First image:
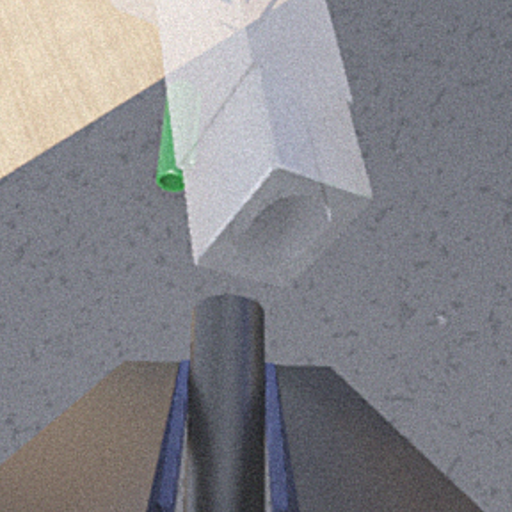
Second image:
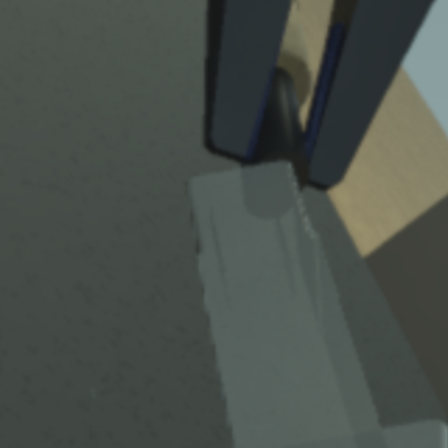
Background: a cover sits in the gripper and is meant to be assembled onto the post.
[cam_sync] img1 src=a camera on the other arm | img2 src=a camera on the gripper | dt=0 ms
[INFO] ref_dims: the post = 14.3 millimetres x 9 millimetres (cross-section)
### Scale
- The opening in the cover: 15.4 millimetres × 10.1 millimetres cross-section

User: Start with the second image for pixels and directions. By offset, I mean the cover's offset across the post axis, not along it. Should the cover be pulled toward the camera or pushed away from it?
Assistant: pushed
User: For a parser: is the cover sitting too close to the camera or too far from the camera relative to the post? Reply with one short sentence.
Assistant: It is too close to the camera.
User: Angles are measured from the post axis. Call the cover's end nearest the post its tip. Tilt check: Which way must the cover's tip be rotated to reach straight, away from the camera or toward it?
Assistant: The tip must be rotated 5.9° away from the camera.
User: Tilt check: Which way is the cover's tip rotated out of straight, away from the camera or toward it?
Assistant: The tip is rotated 5.9° toward the camera.
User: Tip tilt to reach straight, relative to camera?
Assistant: 5.9° away from the camera.
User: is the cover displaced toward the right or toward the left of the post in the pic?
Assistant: toward the left
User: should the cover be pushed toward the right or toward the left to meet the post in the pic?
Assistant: toward the right
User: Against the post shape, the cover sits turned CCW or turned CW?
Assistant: CCW
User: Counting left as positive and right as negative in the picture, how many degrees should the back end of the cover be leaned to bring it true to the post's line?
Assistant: 5.5°
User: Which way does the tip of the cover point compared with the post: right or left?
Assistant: Left
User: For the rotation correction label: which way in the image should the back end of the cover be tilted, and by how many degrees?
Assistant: Left, 5.5°
